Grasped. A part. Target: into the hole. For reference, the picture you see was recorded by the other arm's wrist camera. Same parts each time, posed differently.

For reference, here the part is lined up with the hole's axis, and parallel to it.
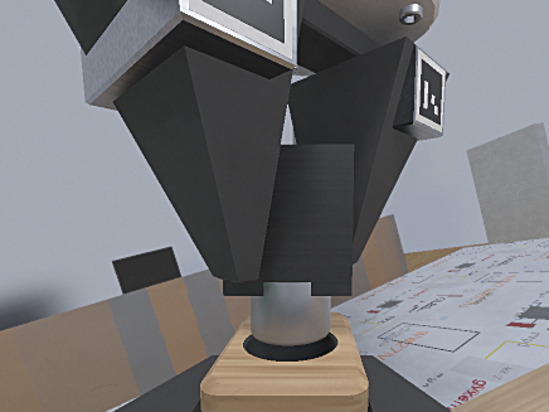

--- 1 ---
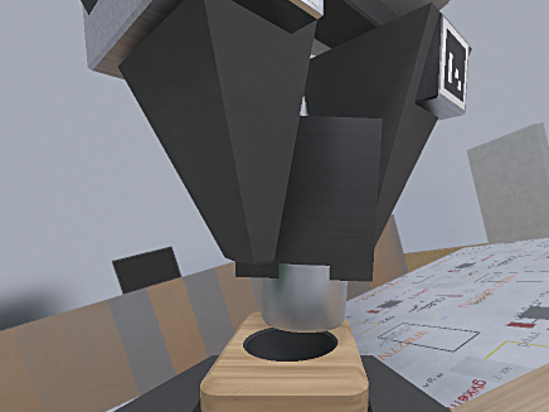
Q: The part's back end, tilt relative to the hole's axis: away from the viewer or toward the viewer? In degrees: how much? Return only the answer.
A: 0°

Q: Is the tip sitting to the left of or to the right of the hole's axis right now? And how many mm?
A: 3.1 mm right

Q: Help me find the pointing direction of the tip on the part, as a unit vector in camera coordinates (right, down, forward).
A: [-0.04, 0.99, 0.13]

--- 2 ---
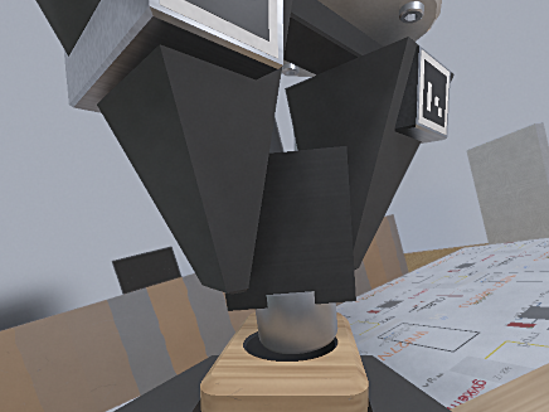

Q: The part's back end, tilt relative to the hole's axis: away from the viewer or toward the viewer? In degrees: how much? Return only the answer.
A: 6° toward

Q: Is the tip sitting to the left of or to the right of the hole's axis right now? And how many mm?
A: 2.0 mm right

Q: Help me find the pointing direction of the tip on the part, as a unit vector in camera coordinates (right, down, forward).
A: [0.09, 0.97, 0.24]

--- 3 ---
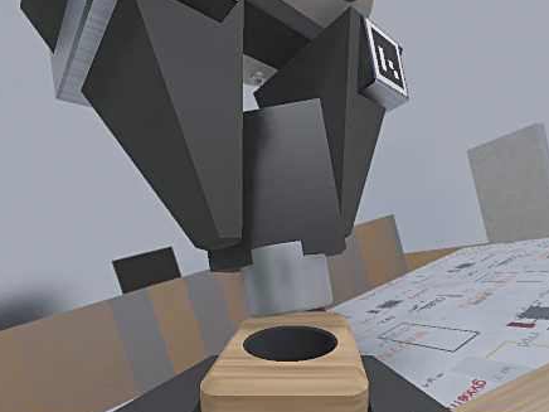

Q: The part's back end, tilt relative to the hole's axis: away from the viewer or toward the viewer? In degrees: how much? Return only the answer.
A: 12° away

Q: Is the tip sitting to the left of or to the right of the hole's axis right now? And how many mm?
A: 0.1 mm right

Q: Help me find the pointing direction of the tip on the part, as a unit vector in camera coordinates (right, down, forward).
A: [0.17, 0.98, -0.06]

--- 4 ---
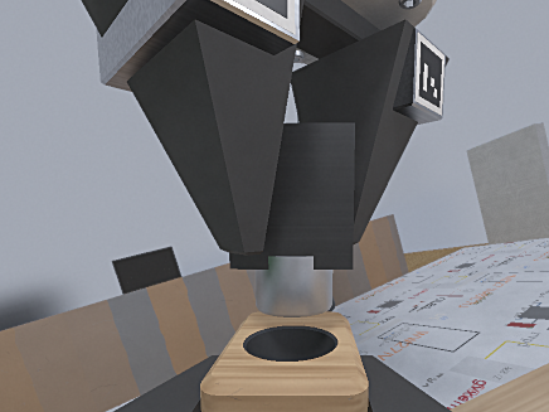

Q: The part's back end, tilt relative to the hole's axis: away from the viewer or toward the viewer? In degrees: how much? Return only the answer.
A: 0°

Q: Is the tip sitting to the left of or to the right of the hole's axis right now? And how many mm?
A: 0.9 mm right

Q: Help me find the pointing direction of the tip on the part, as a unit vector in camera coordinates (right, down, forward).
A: [0.00, 0.99, 0.13]

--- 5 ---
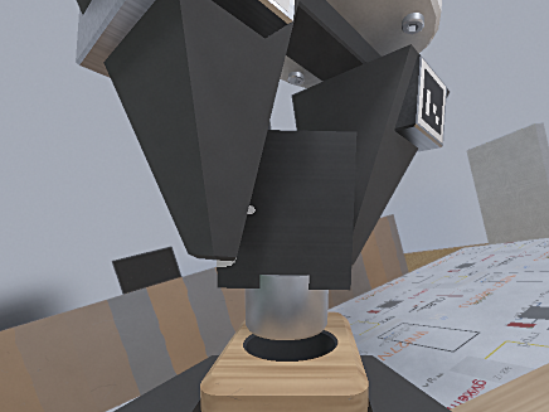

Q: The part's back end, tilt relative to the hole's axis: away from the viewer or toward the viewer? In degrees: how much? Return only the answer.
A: 2° toward

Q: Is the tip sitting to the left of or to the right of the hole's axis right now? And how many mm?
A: 0.9 mm left

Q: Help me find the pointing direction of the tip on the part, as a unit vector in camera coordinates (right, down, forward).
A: [-0.02, 0.99, 0.16]

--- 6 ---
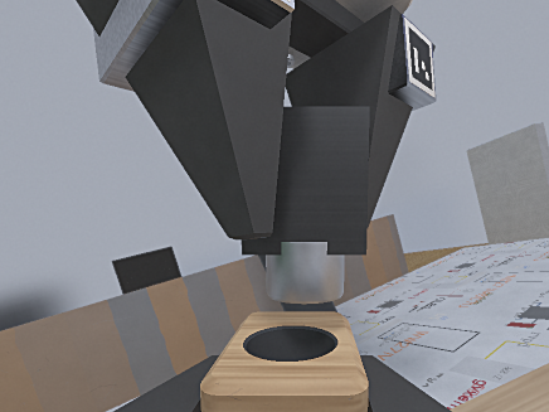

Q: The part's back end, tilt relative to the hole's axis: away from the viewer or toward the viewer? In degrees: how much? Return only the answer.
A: 0°

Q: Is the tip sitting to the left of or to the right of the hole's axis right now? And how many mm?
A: 3.7 mm right

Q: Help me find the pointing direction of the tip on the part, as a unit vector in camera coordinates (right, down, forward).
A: [0.00, 0.99, 0.13]

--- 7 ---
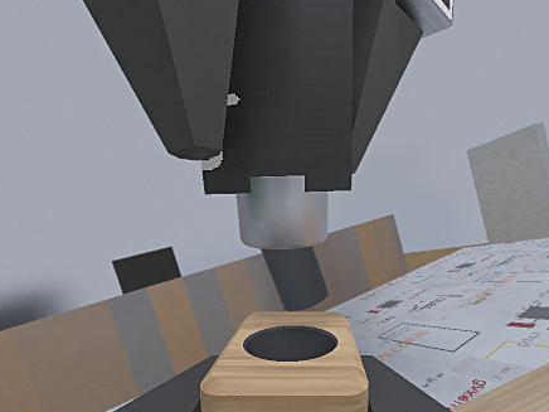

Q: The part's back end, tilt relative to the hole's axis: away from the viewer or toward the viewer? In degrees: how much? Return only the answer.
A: 9° toward

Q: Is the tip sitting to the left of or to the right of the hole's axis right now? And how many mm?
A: 1.2 mm left

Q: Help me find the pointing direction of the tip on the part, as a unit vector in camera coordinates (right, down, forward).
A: [0.03, 0.96, 0.28]
